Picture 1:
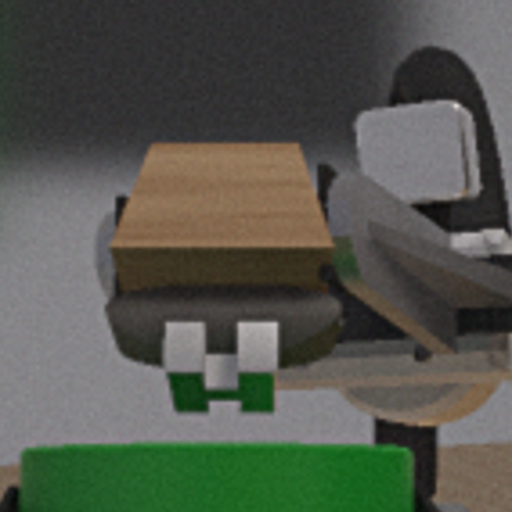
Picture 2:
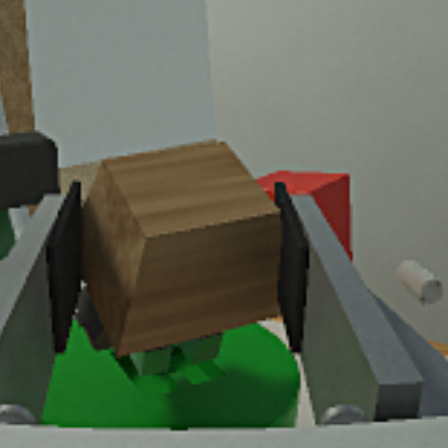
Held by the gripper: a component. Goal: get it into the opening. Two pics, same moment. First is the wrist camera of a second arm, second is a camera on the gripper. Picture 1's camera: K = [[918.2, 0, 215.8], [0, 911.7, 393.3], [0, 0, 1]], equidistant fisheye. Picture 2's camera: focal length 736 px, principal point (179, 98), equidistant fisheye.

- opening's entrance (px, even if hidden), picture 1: (206, 451)
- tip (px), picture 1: (222, 394)
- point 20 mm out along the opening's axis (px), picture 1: (206, 334)
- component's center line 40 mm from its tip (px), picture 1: (226, 204)
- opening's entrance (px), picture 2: (166, 363)
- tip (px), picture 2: (163, 339)
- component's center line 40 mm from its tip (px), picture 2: (185, 208)
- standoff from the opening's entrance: 10 mm
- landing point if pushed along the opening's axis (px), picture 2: (163, 374)
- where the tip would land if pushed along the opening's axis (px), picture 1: (222, 451)
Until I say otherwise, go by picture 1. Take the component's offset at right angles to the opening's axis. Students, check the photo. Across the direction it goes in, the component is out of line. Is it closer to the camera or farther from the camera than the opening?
Farther
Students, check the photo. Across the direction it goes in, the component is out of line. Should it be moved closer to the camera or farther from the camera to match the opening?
Closer
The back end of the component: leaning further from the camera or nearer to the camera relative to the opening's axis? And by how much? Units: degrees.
further, 17 degrees
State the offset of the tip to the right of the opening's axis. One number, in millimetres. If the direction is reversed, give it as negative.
3
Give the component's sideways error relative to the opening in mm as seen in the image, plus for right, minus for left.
+3 mm
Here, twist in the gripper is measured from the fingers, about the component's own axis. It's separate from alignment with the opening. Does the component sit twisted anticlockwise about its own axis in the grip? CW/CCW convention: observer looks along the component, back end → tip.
yes
